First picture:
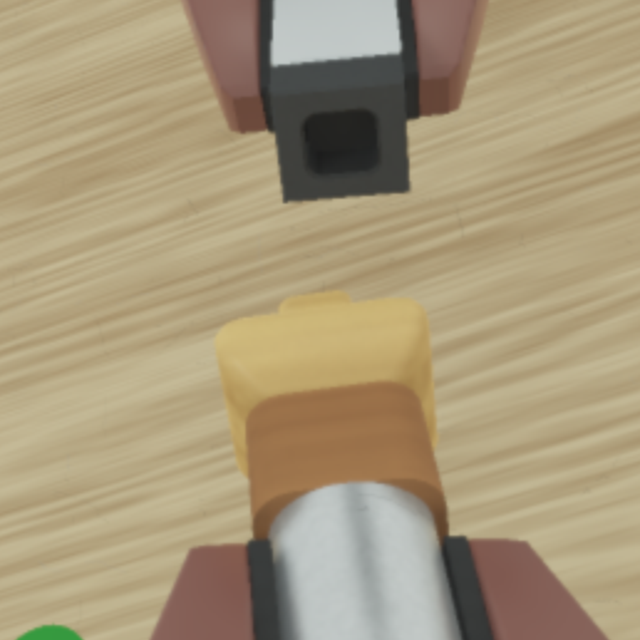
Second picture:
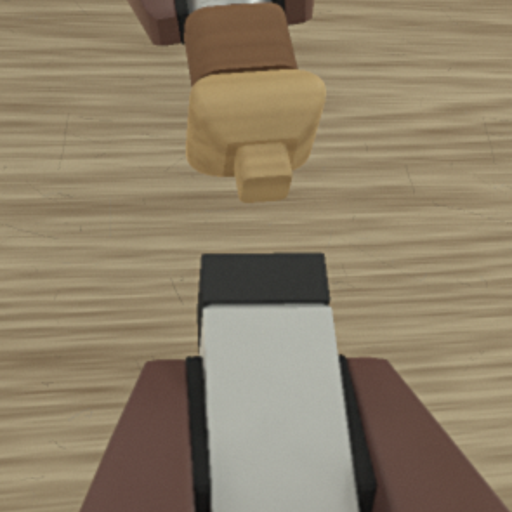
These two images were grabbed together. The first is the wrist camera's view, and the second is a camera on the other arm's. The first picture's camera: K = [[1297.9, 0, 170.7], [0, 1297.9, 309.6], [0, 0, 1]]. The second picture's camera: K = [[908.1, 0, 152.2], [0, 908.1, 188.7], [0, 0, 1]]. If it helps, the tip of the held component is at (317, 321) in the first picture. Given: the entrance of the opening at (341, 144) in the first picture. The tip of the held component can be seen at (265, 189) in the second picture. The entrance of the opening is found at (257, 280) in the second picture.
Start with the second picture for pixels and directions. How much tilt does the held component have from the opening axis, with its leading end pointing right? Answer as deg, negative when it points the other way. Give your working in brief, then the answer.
Leading end at (265, 189)
30 mm back along its center line: (235, 34)
If it were straight, that would be at (251, 38)
The difference has a component of 16.1 px left
At about 6.14 px/mm, that's 16.1 / 6.14 = 2.6 mm
Its tail end leans asin(2.6 / 30) = 5° that way, so its leading end points right
So: 5
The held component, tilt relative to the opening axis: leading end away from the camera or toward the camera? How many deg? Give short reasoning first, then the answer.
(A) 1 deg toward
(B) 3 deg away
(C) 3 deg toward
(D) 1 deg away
Leading end at (265, 189)
30 mm back along its center line: (235, 34)
If it were straight, that would be at (251, 38)
The difference has a component of 6.7 px toward the camera
At about 4.24 px/mm, that's 6.7 / 4.24 = 1.6 mm
Its tail end leans asin(1.6 / 30) = 3° that way, so its leading end points away from the camera
So: B
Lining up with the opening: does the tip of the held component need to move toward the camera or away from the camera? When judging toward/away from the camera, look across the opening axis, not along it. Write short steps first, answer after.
The second picture: leading end at (265, 189), opening at (257, 280)
The first picture: leading end at (317, 321), opening at (341, 144)
Let g be the gap along the axis, d the offset away from the second picture's camera, and s the offset to the right in the second picture
s ≈ 2.3 mm
In the second picture it looks 13.1 mm out along the axis: 0.88 g - 0.47 d + 0.01 s = 13.1
In the first picture it looks 18.1 mm out along the axis: 0.51 g + 0.86 d - 0.08 s = 18.1
Solving: g = 19.9 mm, d = 9.5 mm
So: Toward
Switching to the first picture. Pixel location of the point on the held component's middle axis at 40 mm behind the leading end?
(363, 612)
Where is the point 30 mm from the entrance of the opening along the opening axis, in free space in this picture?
(346, 308)
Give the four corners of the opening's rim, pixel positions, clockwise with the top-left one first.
(302, 117), (375, 110), (379, 171), (309, 178)
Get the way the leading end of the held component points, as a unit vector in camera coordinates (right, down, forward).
[0.00, -0.57, 0.82]
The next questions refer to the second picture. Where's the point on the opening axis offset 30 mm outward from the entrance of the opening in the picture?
(241, 96)
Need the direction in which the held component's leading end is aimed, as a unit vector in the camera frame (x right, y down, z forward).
[0.10, 0.84, -0.53]
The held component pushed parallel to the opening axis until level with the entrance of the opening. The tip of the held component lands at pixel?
(277, 313)
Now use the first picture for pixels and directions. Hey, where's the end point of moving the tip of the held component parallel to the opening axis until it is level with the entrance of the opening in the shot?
(317, 215)
